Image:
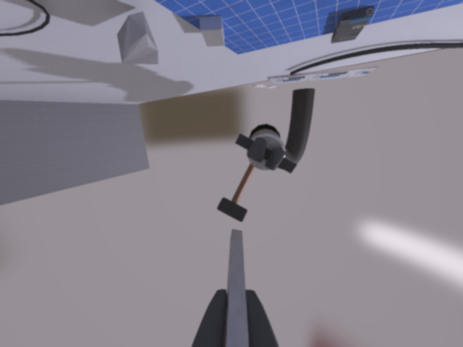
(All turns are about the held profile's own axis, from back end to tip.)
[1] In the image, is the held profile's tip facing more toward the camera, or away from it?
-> away
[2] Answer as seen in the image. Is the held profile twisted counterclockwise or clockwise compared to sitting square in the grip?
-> clockwise
